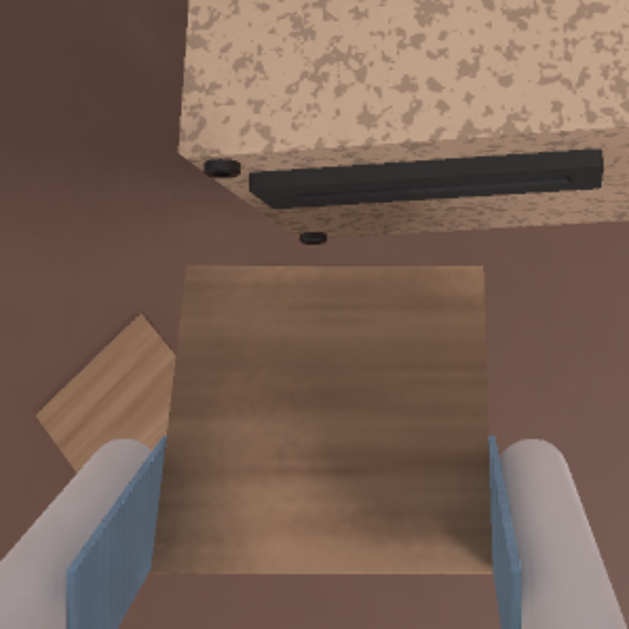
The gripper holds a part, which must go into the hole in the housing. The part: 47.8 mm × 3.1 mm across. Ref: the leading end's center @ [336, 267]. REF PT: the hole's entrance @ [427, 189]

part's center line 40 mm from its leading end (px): [323, 543]
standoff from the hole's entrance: 14.1 mm
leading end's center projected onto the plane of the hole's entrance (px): [336, 182]
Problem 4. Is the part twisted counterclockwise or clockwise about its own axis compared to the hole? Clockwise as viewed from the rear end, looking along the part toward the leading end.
clockwise
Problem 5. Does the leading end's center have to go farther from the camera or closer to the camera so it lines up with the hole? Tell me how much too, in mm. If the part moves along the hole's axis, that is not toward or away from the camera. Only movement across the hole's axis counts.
farther, 5.5 mm
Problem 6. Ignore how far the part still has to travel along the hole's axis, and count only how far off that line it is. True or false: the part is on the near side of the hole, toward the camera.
True
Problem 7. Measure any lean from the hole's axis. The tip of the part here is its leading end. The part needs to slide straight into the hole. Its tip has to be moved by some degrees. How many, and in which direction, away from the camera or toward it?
5 degrees, toward the camera.
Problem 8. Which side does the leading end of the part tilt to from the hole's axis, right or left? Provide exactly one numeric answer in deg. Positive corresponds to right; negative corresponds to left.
2
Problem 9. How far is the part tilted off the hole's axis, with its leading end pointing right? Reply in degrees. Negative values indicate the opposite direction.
2
